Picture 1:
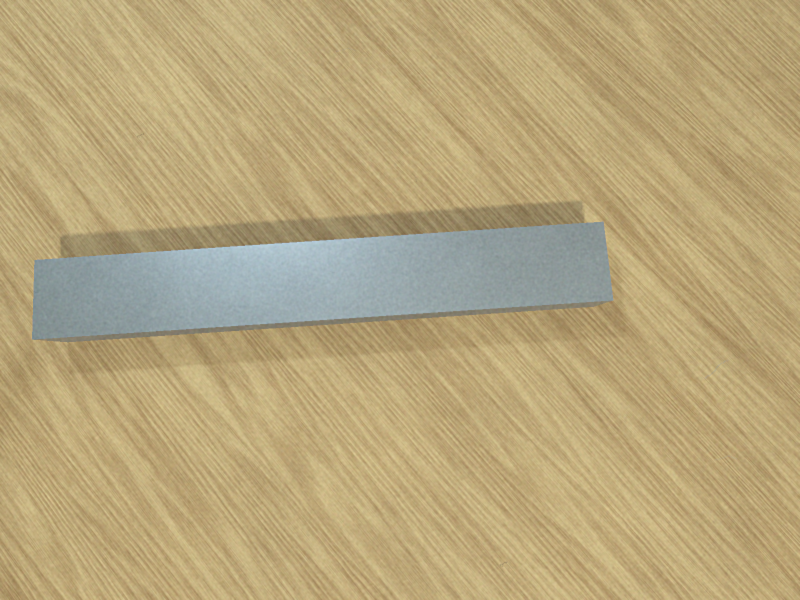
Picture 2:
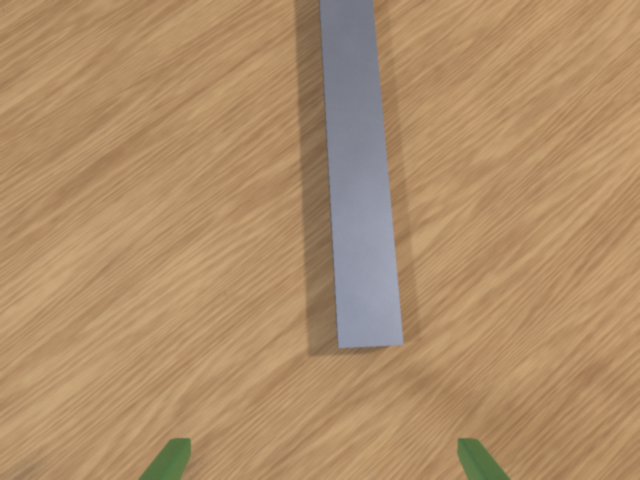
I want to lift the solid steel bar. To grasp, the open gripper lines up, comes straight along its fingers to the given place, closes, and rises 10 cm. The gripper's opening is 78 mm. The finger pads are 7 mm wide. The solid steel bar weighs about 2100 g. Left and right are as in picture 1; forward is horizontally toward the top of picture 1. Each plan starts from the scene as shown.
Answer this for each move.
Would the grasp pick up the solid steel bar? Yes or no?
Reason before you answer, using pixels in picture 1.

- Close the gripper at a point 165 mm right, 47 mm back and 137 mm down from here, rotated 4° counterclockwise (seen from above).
Open fingertips: [320, 264] and [331, 421]
Their height above the table: 12 mm
Way in: a finger hits the solid steel bar at [299, 259].
Answer: No

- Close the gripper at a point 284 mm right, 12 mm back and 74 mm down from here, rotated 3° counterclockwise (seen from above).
Open fingertips: [602, 142] and [627, 342]
Their height above the table: 75 mm
Way in: clear.
Between the pads: nothing. They close 52 mm short of it.
Answer: No
